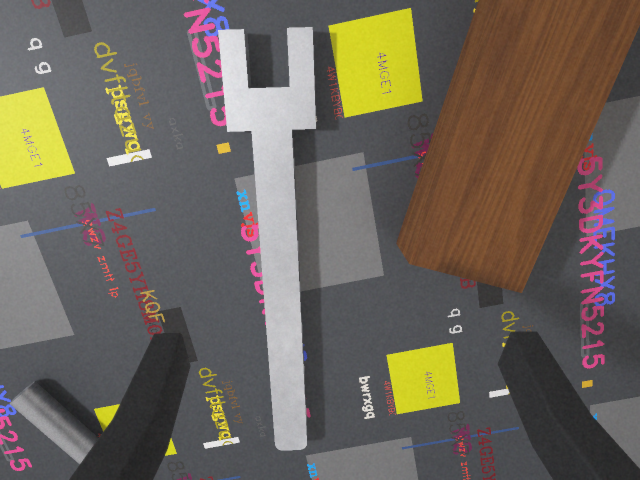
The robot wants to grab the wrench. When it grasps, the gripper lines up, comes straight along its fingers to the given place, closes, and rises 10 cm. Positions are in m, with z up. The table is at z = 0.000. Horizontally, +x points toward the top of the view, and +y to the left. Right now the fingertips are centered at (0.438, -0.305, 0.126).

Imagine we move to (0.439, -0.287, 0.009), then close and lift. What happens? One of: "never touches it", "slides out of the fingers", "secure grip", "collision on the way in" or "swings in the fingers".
secure grip

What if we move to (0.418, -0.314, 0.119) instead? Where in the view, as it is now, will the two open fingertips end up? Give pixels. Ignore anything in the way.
(229, 396) and (514, 394)

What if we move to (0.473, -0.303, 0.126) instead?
(167, 227) and (513, 227)

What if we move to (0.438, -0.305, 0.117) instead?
(195, 334) and (490, 333)

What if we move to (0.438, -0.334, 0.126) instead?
(292, 349) and (606, 347)

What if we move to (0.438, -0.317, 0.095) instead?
(248, 301) and (499, 300)

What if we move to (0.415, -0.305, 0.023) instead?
(246, 284) and (413, 283)

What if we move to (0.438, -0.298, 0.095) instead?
(190, 302) and (443, 301)
